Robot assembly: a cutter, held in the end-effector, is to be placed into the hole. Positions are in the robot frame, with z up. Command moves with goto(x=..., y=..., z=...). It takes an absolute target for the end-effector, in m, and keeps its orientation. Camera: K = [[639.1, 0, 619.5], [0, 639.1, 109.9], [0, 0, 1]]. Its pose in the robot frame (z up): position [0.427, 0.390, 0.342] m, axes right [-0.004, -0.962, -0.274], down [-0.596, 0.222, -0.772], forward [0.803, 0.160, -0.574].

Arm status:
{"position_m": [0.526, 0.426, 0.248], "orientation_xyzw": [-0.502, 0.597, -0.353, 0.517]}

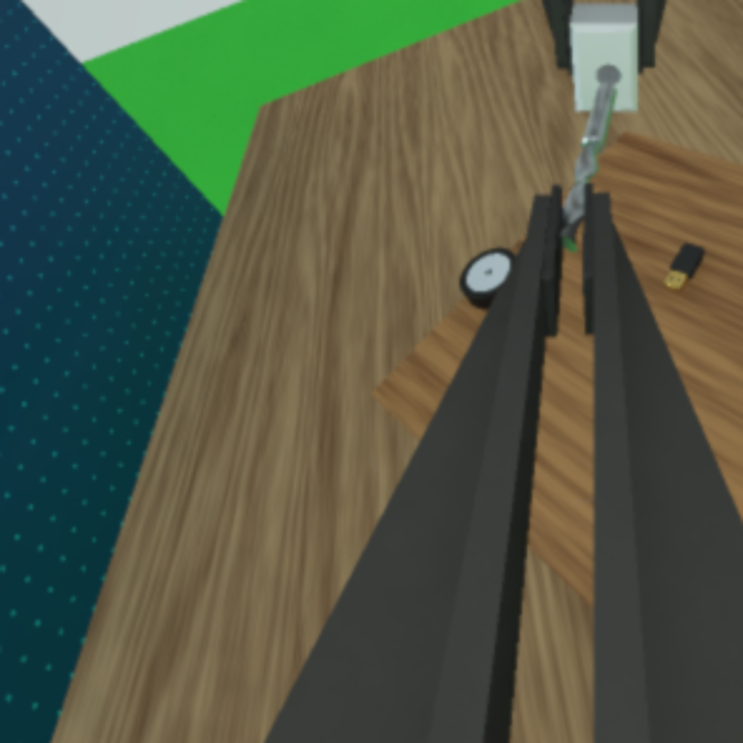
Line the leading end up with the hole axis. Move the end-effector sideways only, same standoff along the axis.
goto(x=0.526, y=0.427, z=0.244)
